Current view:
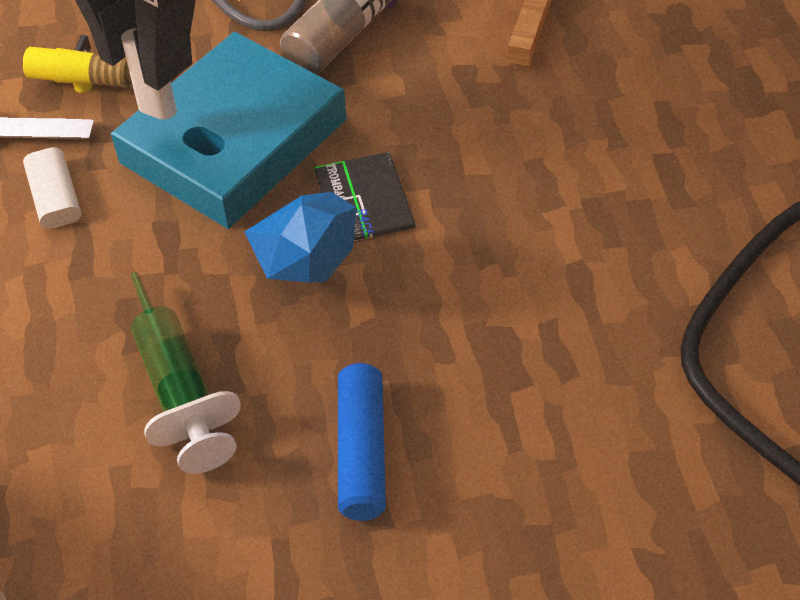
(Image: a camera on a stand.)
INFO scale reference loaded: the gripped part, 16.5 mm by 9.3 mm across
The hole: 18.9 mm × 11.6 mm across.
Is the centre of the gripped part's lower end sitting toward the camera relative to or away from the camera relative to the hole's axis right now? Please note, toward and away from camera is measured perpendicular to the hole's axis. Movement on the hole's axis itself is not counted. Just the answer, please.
away
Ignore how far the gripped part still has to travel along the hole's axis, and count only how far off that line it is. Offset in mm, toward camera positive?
-9.3 mm
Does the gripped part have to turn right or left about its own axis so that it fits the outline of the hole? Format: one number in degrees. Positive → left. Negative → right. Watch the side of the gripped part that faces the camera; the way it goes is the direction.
9
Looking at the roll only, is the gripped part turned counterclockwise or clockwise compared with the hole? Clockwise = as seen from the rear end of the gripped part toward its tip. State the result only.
counterclockwise
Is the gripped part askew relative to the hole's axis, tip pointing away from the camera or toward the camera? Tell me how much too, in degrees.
2° toward
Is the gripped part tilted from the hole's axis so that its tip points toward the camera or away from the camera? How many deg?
2° toward
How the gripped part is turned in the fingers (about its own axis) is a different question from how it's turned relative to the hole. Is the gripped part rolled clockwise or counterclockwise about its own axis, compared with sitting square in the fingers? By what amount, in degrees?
9° counterclockwise
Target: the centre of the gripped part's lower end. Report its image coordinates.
(157, 108)
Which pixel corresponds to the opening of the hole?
(203, 141)
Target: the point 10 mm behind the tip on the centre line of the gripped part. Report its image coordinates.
(153, 89)
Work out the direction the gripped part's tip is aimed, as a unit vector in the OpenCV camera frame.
[0.03, 0.63, 0.78]
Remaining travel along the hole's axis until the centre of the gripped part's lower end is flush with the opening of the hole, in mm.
13.4 mm
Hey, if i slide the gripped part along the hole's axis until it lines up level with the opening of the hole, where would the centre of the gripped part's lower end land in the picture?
(163, 132)
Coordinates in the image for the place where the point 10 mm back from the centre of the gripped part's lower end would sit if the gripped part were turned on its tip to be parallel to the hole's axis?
(153, 90)
